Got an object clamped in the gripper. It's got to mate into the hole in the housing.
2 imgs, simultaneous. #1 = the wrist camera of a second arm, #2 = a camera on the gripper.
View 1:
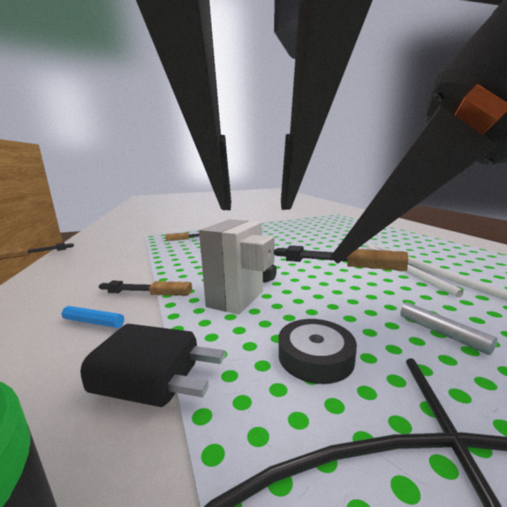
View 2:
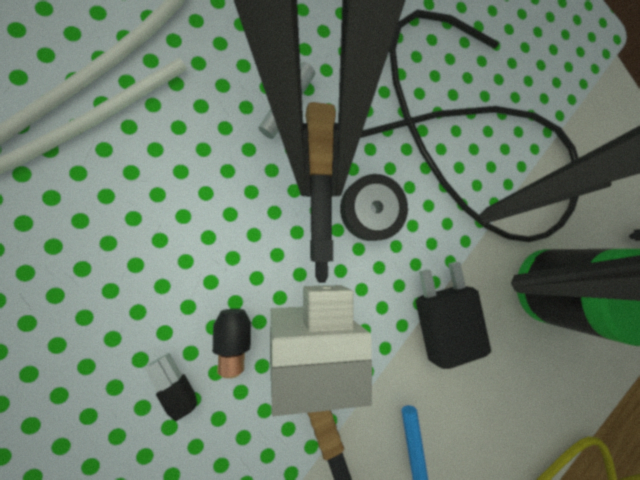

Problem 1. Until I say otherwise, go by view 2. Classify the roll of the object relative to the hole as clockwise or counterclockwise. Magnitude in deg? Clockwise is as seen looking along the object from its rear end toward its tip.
Counterclockwise, 4°
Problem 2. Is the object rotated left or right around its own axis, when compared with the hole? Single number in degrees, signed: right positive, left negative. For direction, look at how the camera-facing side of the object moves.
4
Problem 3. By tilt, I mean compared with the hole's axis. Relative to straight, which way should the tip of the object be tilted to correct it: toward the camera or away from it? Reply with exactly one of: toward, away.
toward
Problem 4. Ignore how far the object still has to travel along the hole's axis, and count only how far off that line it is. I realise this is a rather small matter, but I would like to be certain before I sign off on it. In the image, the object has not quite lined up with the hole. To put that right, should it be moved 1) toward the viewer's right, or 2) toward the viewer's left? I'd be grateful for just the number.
1
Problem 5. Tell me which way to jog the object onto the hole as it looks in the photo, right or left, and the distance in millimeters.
Right, 2 millimeters
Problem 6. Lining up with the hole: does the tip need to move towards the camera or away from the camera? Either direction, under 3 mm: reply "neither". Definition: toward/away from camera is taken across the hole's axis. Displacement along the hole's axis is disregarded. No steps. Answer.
neither
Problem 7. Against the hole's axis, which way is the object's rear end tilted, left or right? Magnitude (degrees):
0°
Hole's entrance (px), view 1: [269, 253]
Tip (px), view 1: [274, 252]
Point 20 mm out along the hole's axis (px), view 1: [296, 257]
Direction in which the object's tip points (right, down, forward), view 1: [-0.90, -0.07, 0.43]
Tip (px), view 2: [321, 282]
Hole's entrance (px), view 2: [326, 288]
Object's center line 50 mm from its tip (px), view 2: [321, 176]
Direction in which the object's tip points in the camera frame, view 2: [0.01, 1.00, 0.00]
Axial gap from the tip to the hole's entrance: 3 mm
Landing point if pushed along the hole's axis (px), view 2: [321, 288]
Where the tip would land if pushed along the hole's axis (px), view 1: [270, 251]
